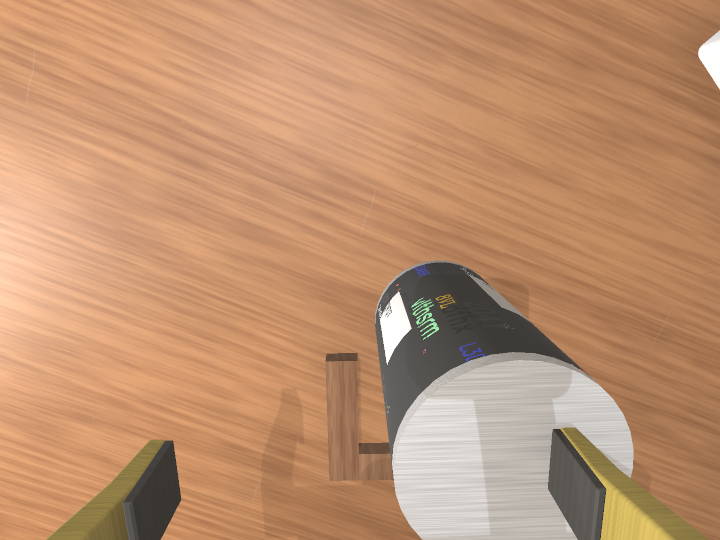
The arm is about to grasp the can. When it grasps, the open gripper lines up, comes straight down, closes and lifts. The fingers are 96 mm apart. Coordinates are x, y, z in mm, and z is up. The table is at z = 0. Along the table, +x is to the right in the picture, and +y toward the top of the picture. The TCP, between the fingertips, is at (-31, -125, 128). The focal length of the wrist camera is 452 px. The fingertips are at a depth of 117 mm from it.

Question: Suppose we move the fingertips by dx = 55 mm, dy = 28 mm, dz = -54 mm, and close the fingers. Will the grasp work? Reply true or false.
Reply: false
